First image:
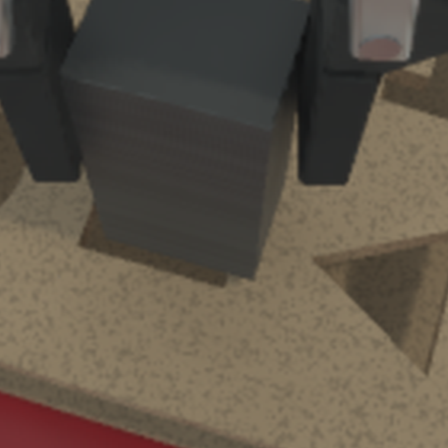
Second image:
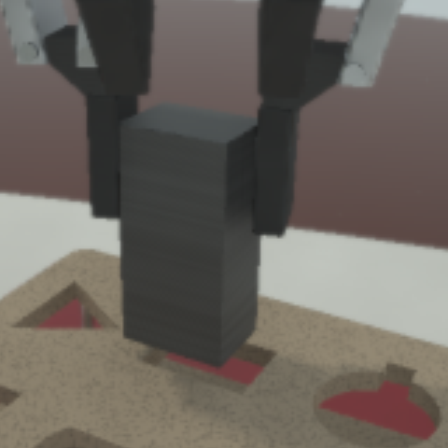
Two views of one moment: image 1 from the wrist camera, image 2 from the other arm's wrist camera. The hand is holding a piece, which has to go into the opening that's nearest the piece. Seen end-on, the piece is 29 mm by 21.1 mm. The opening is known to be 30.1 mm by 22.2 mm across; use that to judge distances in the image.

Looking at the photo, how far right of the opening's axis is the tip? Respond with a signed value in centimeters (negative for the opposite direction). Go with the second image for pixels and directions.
-0.54
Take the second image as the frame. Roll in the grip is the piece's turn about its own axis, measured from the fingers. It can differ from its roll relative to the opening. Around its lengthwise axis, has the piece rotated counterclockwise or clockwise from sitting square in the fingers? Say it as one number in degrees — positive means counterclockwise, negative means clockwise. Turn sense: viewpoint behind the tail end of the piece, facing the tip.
-16
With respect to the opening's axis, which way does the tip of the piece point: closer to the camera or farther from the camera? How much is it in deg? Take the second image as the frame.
0°
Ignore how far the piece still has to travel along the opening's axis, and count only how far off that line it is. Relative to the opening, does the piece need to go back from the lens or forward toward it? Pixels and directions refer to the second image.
Forward toward the lens, 2.2 mm.
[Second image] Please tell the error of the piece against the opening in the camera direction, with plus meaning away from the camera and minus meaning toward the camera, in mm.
+2.2 mm
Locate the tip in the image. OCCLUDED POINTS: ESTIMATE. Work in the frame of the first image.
[196, 210]
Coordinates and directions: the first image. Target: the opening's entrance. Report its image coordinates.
[167, 216]
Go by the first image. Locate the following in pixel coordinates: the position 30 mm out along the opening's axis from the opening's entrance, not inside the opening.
[158, 146]
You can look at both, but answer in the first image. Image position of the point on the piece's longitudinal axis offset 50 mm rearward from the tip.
[189, 72]
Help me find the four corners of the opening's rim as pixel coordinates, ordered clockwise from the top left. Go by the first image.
[114, 148], [257, 188], [224, 288], [76, 246]
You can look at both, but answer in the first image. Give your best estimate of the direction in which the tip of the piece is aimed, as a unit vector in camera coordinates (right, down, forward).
[-0.01, 0.18, 0.98]
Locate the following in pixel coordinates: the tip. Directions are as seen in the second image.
[190, 334]
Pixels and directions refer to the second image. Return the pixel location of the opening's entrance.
[210, 356]
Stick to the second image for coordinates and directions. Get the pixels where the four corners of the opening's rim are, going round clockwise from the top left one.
[140, 361], [182, 323], [278, 352], [241, 394]
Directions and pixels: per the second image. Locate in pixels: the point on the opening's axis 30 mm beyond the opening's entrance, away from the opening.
[212, 257]
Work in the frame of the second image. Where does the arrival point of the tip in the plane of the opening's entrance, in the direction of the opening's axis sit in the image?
[190, 351]
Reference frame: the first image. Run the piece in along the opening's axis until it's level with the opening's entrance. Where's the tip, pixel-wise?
[196, 221]
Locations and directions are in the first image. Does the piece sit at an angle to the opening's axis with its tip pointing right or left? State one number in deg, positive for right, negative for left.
0
